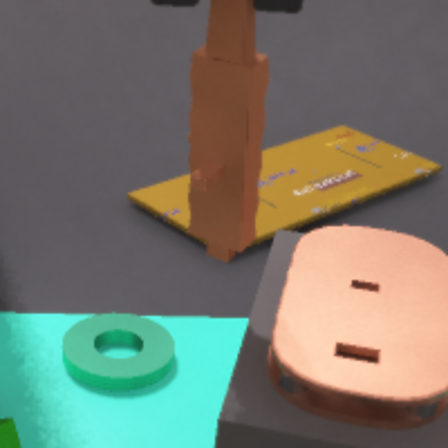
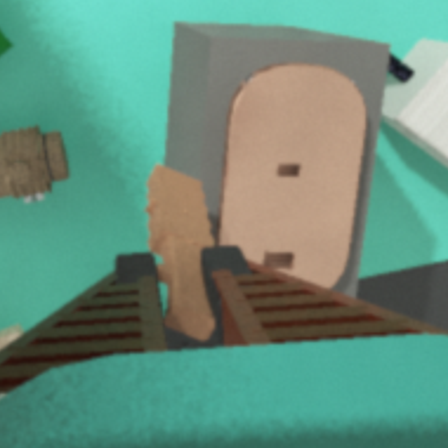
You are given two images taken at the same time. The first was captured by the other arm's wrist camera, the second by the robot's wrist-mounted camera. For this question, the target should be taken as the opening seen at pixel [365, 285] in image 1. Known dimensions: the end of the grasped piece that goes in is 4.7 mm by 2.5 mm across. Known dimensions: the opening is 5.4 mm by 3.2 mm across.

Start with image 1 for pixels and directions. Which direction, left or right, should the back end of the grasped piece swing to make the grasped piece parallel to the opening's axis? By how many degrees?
3 degrees right
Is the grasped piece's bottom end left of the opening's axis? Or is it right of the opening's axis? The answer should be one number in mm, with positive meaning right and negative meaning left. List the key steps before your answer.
Tip at (220, 255), opening at (365, 285)
Gap along the axis ≈ 2.5 mm
Pushed straight in, it lands at (219, 267)
Its miss has a component of 147.0 px left
Scale that way ≈ 5.23 px/mm
Offset = 147.0 / 5.23 = 28.1 mm
So: -28.1
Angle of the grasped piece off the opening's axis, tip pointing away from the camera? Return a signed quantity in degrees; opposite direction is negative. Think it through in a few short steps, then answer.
If it were straight, the grasped piece would be seen about 62° from end-on
It's seen about 54° from end-on
Its back end leans 62 - 54 = 8° closer to the camera, so its tip points farther from the camera
So: 8
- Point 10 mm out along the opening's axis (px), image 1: (377, 238)
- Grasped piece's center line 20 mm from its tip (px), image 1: (225, 162)
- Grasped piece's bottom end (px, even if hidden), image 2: (173, 175)
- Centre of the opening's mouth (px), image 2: (288, 170)
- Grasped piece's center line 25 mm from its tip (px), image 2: (178, 220)
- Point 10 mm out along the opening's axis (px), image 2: (299, 180)
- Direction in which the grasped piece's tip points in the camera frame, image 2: [0.10, -0.37, 0.92]
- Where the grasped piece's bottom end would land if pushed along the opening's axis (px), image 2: (172, 173)
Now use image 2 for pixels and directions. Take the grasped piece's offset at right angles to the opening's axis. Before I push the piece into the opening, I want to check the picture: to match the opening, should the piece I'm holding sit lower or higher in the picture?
higher
